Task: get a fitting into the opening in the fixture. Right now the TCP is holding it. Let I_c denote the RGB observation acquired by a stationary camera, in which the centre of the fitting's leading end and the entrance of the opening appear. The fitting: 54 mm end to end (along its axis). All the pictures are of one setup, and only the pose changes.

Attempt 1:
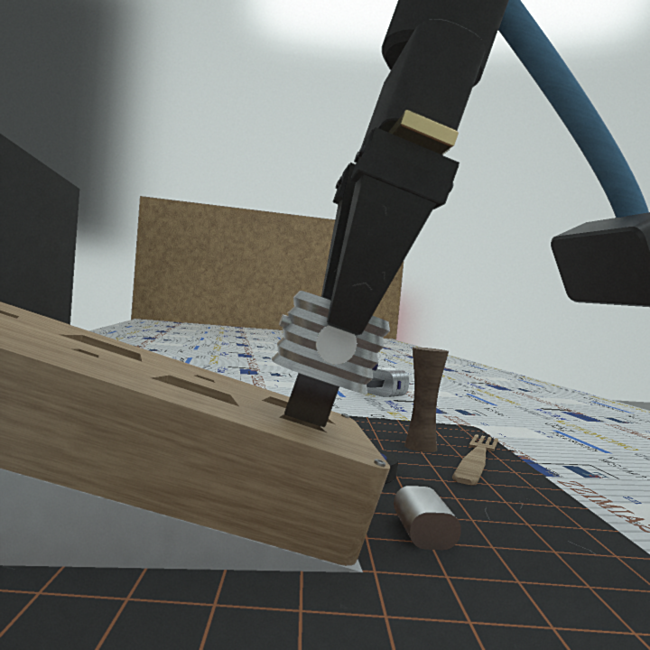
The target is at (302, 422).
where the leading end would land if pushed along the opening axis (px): (302, 422)
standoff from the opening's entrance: 2 mm

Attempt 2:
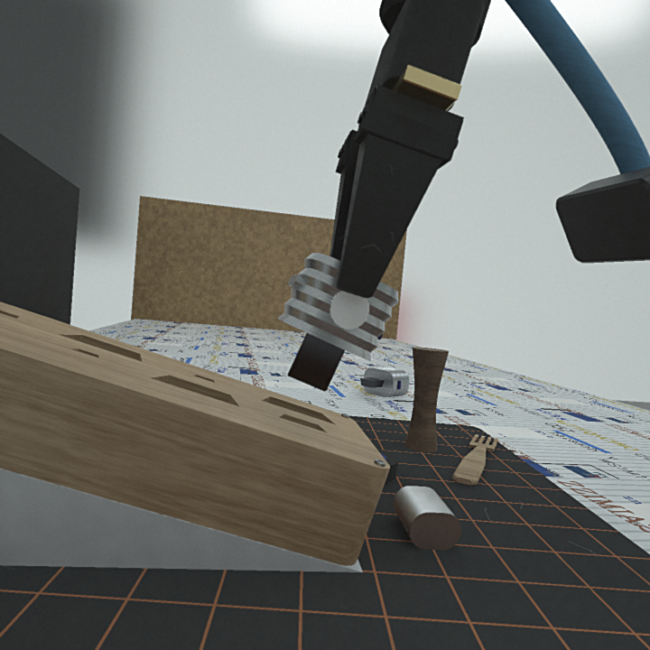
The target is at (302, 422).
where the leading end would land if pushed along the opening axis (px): (291, 418)
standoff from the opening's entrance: 18 mm

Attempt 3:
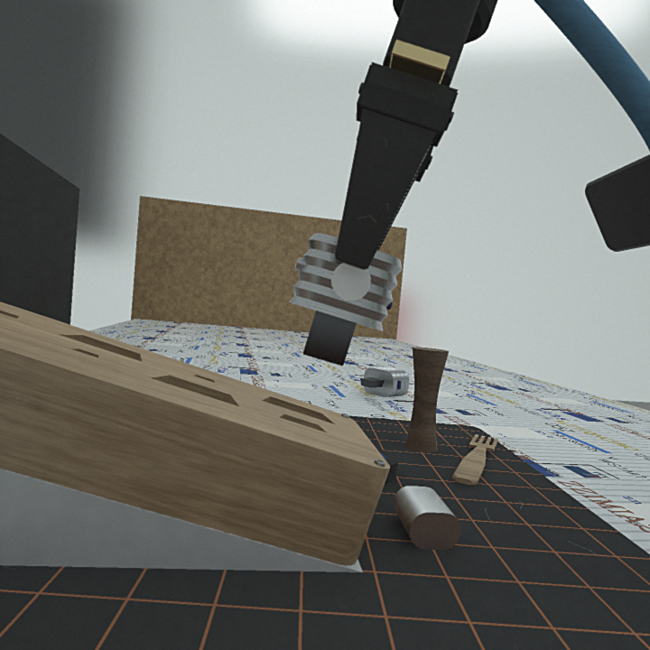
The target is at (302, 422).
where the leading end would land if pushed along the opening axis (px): (301, 418)
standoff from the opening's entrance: 29 mm

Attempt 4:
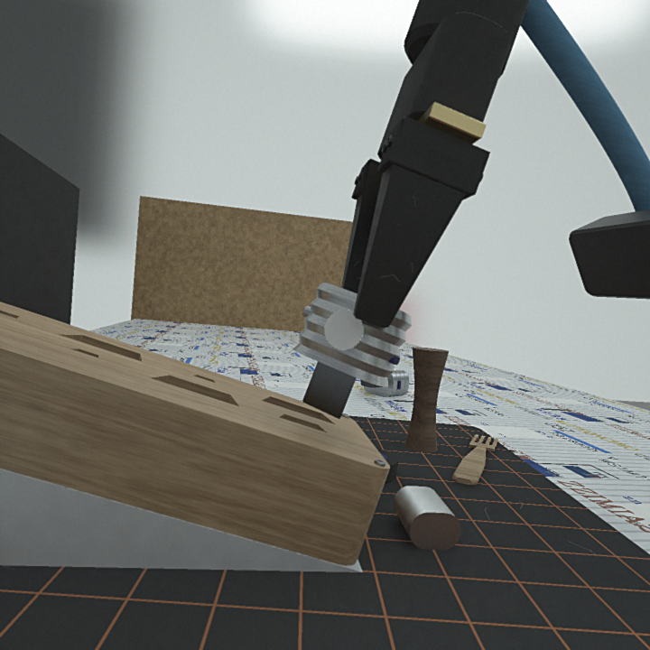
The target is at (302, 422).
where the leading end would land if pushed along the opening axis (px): (317, 427)
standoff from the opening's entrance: 8 mm

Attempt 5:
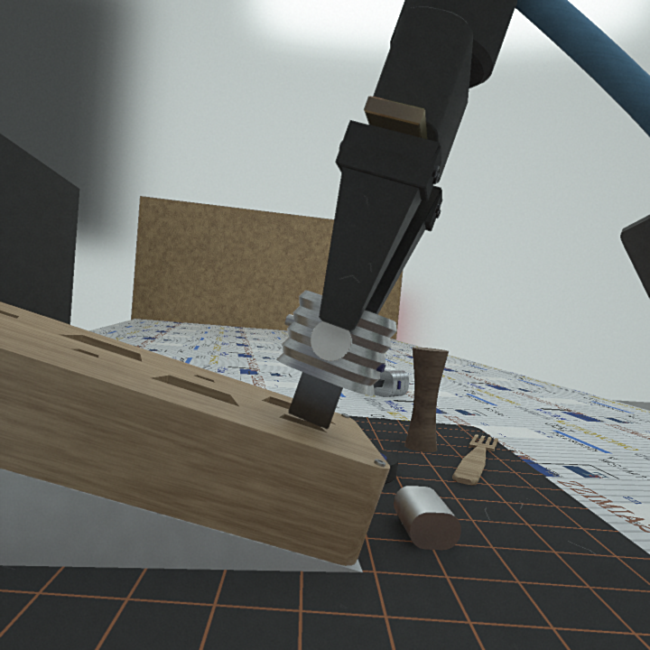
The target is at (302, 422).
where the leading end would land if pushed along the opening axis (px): (308, 425)
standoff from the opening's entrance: 3 mm

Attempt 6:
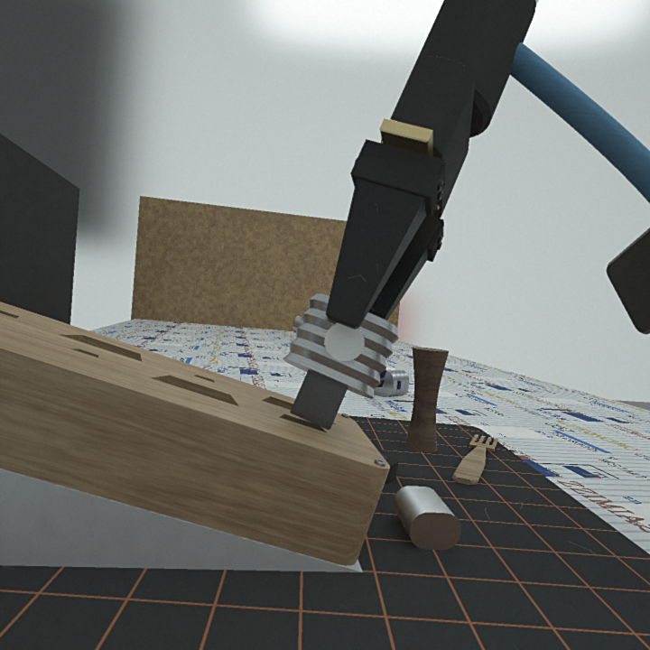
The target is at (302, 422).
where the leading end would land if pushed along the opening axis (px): (308, 424)
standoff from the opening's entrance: 1 mm

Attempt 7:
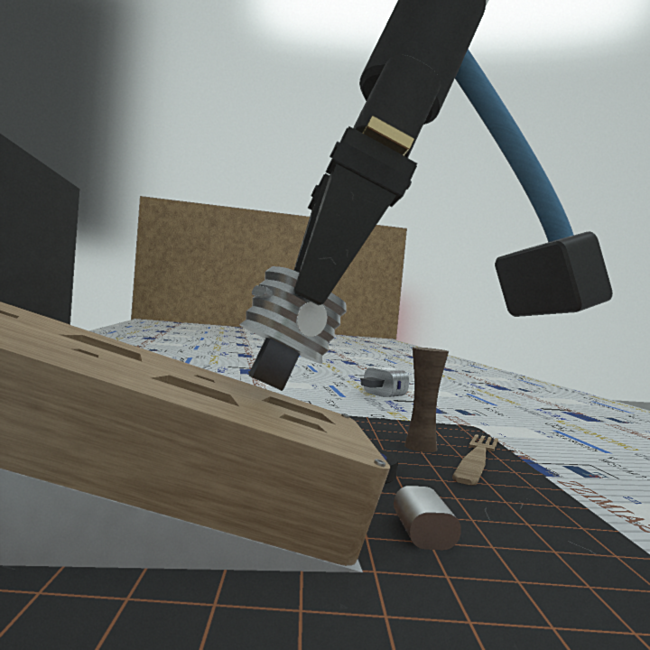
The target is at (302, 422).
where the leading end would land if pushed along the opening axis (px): (258, 396)
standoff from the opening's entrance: 7 mm

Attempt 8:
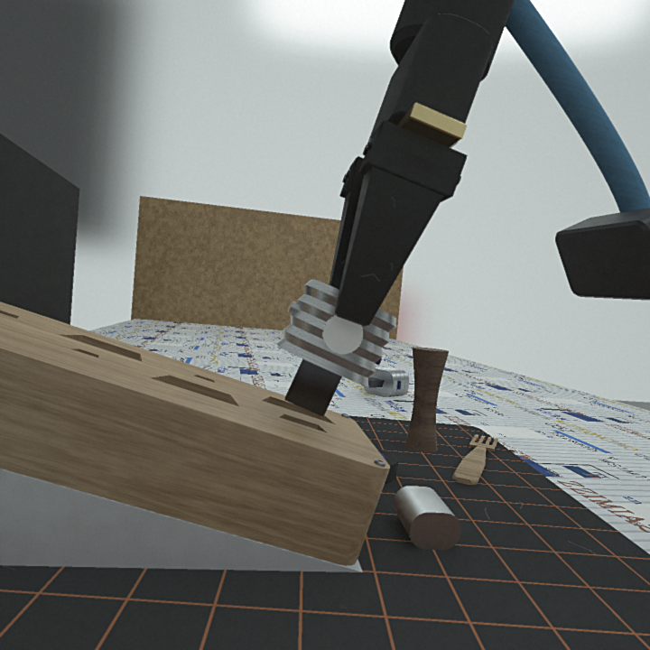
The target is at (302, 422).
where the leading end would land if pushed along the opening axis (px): (298, 419)
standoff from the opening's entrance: 6 mm
